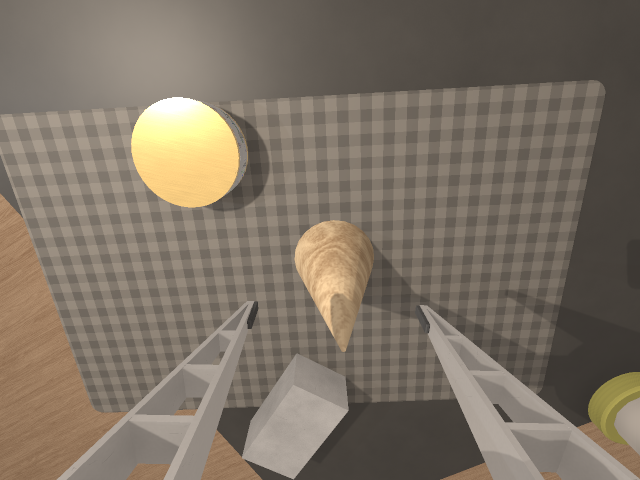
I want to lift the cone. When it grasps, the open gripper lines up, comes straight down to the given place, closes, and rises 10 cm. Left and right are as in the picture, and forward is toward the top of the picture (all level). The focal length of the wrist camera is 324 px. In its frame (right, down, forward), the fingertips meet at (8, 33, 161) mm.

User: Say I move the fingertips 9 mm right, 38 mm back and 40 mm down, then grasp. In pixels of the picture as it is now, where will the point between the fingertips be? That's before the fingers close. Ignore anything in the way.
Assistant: (346, 327)

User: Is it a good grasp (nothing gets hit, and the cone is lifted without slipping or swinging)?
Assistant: Yes
